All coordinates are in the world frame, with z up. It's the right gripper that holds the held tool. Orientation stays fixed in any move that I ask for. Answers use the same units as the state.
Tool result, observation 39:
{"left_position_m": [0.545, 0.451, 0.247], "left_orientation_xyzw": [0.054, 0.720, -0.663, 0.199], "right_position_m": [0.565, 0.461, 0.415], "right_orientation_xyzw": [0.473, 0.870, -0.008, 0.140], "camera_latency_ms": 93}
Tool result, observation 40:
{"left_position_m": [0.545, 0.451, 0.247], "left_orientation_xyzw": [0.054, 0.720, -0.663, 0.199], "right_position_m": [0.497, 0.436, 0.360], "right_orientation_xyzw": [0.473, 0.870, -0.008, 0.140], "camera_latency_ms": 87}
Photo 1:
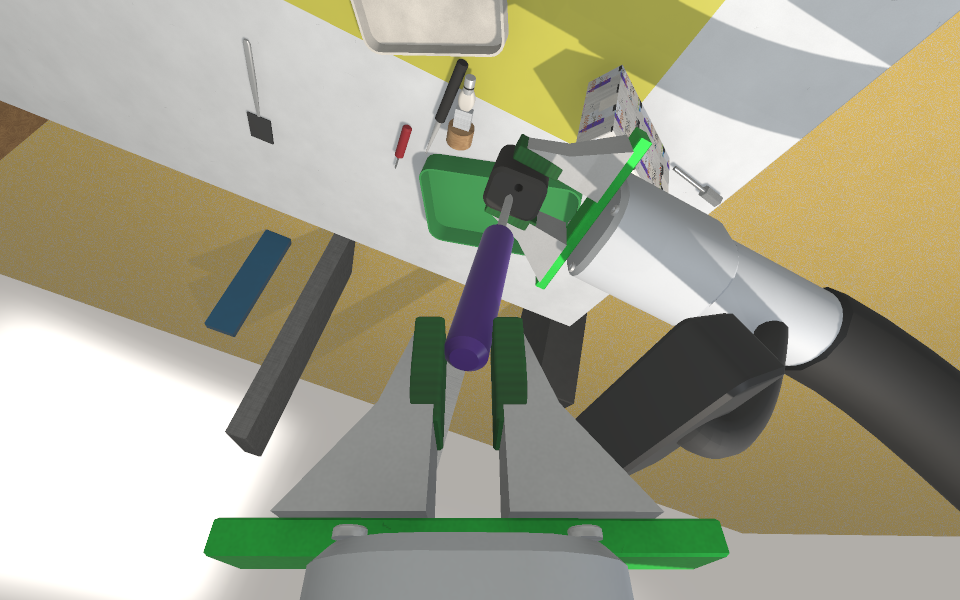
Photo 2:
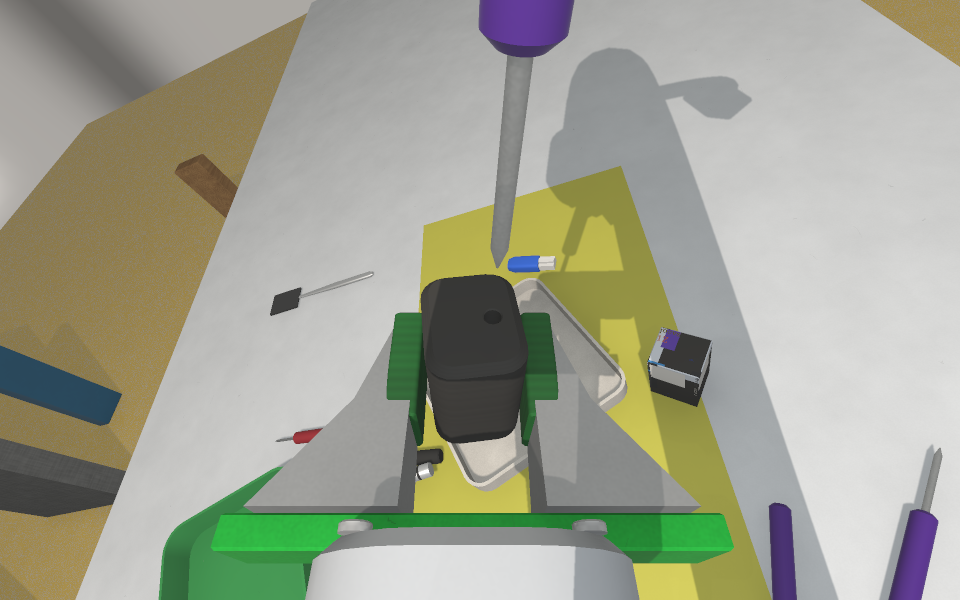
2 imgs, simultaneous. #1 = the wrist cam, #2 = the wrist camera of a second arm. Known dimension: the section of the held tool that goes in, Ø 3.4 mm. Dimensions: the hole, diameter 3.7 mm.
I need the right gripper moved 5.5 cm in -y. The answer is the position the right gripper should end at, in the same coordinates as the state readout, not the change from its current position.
[0.497, 0.381, 0.360]
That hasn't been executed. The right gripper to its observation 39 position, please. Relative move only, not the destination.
[0.068, 0.025, 0.055]
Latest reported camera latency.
87 ms
